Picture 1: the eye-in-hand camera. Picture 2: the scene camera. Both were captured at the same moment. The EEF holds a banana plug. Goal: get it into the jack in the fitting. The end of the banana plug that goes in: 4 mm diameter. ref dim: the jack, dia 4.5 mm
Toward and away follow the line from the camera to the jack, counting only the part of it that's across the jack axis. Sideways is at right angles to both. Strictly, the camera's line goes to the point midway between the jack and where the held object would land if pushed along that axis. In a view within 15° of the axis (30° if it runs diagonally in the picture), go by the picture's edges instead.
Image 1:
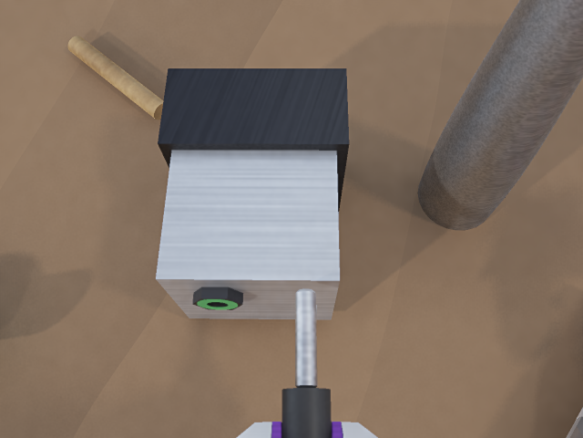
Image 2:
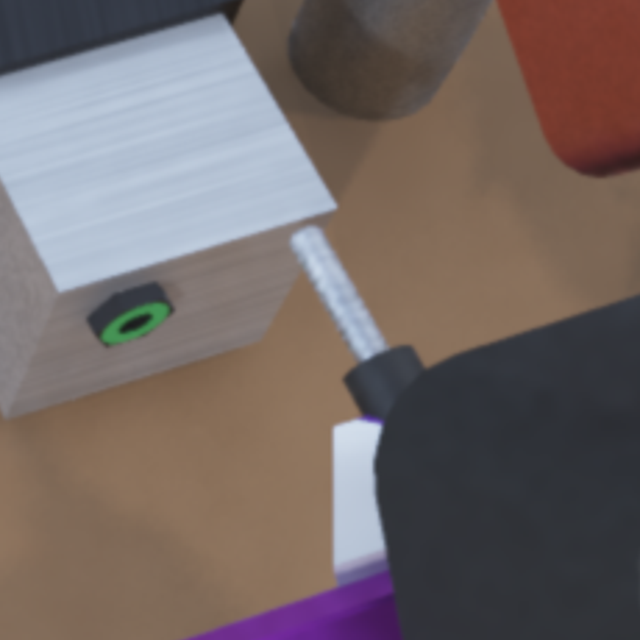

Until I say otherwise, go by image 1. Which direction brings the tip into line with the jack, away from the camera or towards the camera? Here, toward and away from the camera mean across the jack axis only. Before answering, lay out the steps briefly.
Image 1: tip at x=305, y=290, jack at x=217, y=304
Image 2: tip at x=303, y=232, jack at x=135, y=323
Let g be the gap along the axis, d the offset away from image 1's camera, and s the offset to the right in image 1
s ≈ 17.6 mm
In image 1 it looks -3.5 mm out along the axis: 0.97 g + 0.25 d - 0.02 s = -3.5
In image 2 it looks 22.0 mm across the axis (right is positive): -0.49 d + 0.87 s = 22.0
Solving: g = 0.3 mm, d = -13.6 mm
Final answer: away
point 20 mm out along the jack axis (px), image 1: x=210, y=404
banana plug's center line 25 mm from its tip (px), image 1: x=306, y=431
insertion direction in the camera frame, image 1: [0.01, -0.91, 0.41]
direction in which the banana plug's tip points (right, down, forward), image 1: [0.00, -0.93, 0.37]
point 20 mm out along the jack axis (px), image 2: x=211, y=467
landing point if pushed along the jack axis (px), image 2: x=302, y=231
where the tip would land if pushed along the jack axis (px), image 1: x=305, y=289
